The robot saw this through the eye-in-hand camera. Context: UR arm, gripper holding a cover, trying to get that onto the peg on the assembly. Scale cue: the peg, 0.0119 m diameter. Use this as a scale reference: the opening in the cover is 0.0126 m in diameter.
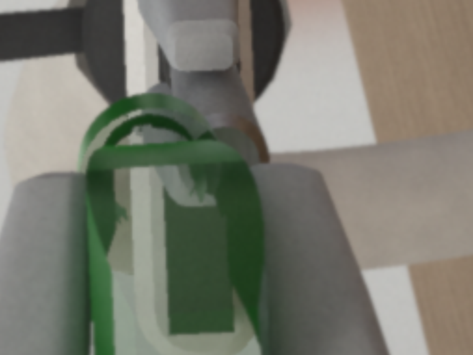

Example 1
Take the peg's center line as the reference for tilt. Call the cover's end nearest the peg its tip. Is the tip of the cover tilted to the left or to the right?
The tip is tilted to the left.
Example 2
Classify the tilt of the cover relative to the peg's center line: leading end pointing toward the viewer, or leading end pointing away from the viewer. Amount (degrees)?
0 degrees
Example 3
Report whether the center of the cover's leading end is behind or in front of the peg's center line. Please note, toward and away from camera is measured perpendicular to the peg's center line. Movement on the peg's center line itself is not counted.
in front
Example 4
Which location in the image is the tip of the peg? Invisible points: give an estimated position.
(223, 162)
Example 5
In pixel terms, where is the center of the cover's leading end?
(149, 163)
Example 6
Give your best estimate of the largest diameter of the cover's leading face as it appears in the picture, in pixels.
145
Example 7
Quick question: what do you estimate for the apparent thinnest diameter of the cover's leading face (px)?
141
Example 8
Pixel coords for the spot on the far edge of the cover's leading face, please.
(156, 235)
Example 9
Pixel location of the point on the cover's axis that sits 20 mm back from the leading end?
(162, 218)
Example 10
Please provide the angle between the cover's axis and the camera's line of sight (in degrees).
17
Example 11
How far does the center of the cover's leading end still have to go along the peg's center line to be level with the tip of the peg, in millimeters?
1.3 mm
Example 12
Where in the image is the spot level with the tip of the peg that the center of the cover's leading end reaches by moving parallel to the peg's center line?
(149, 161)
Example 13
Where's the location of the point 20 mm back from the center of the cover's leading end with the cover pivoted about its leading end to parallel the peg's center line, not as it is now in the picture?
(148, 218)
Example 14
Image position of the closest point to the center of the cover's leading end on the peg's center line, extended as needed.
(224, 165)
